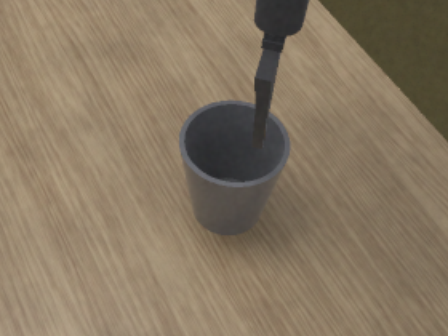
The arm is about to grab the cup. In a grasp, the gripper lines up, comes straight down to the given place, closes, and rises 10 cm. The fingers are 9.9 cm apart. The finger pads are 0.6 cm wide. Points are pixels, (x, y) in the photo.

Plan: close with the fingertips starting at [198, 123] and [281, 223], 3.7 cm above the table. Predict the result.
It's held firmly, and lifts cleanly.
